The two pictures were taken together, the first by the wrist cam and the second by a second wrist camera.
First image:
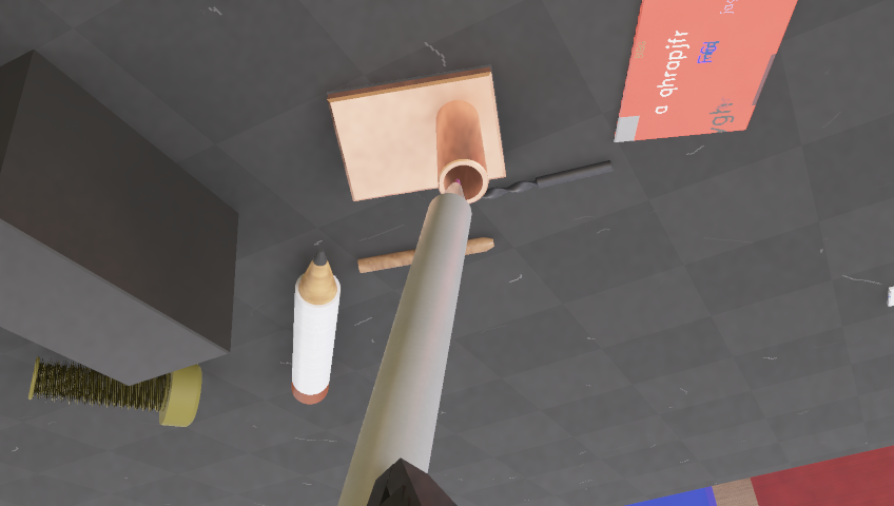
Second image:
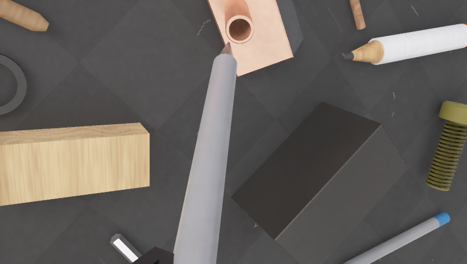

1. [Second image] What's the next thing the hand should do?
Swing the gripped pen's rear end 6 degrees to the right and 7 degrees toward the viewer, pivoting on its leading end. Shift the gripped pen 5.9 mm to the right and 2.3 mm toward the viewer. Then push it straight in.
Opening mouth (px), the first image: (463, 182)
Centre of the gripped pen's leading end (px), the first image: (457, 180)
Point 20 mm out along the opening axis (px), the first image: (466, 219)
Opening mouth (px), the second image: (239, 29)
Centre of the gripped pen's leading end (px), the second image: (228, 42)
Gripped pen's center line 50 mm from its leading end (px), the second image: (219, 100)
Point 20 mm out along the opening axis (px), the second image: (242, 41)
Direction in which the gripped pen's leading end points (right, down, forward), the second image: [0.06, -0.59, 0.81]
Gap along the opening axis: 10.6 mm
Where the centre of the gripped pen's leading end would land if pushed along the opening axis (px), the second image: (228, 36)
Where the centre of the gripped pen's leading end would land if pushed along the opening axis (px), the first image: (456, 162)
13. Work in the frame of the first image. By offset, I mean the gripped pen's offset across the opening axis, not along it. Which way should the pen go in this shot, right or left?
It should go right.
